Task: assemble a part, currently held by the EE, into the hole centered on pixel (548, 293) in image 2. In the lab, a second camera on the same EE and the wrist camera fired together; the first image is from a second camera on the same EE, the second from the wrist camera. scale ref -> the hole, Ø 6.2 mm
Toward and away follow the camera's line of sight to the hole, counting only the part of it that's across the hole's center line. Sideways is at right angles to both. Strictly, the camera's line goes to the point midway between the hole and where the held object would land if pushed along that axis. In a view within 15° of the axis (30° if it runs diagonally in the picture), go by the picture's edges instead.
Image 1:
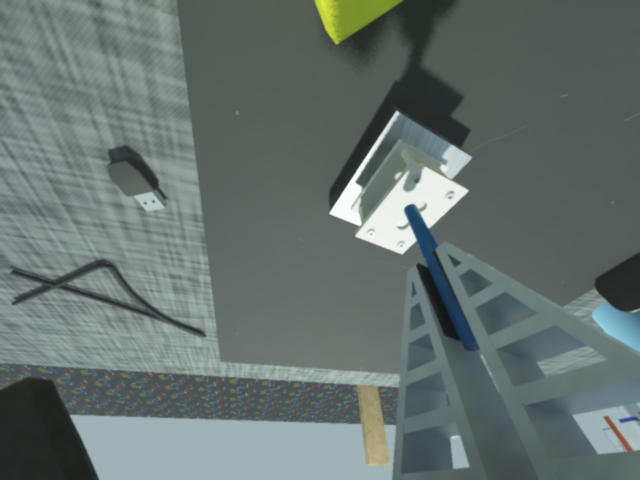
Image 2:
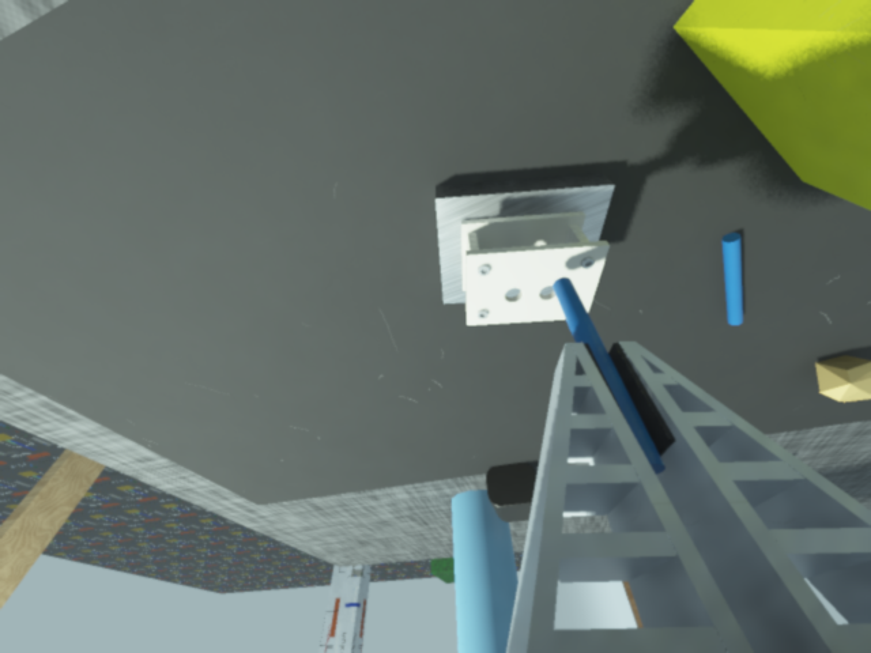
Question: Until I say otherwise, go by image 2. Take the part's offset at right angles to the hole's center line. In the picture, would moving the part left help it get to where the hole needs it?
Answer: Yes
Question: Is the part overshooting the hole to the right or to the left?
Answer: right
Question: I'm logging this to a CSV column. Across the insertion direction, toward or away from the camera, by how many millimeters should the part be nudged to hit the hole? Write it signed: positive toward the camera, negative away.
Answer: -8.0
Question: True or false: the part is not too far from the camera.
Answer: True
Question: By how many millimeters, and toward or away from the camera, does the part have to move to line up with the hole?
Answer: 8.0 mm away from the camera.
